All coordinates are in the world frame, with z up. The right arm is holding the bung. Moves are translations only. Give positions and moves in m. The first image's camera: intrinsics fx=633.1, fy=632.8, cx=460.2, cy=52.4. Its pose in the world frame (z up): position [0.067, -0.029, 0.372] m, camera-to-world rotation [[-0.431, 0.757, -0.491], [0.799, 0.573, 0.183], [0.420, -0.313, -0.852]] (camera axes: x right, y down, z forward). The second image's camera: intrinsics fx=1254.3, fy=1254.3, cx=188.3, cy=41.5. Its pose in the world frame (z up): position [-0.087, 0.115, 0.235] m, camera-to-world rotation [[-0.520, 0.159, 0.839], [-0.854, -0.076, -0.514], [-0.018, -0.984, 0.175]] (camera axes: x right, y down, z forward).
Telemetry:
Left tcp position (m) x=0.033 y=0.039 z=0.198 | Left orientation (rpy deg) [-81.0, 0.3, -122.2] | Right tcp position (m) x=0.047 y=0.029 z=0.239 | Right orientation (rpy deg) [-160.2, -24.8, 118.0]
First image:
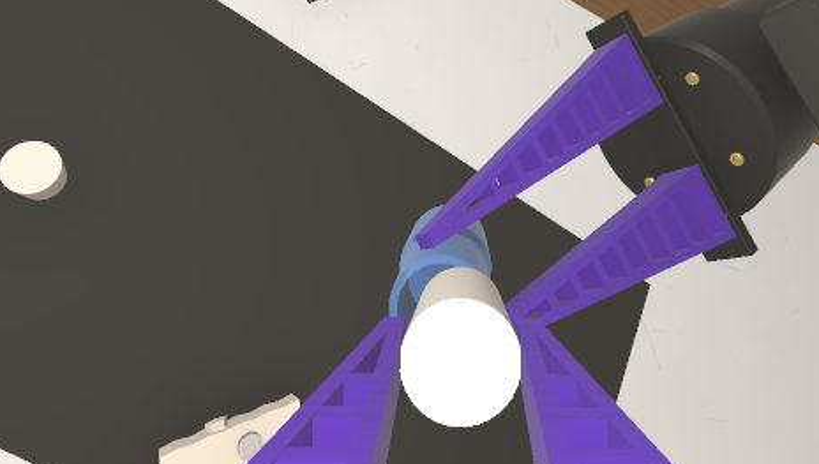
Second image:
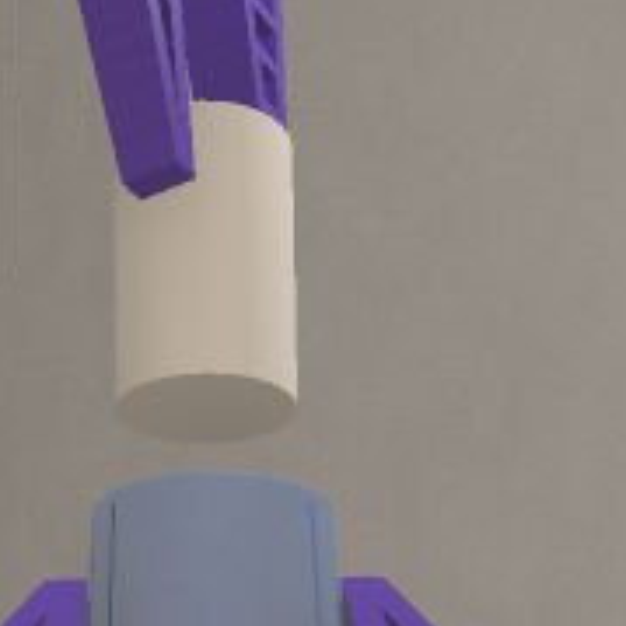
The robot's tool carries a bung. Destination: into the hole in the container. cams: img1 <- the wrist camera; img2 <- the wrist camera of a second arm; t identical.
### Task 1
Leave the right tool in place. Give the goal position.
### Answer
x=0.047 y=0.029 z=0.239

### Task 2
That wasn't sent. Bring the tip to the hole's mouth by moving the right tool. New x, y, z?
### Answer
x=0.047 y=0.028 z=0.228

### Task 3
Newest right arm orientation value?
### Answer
[-160.2, -24.8, 118.0]
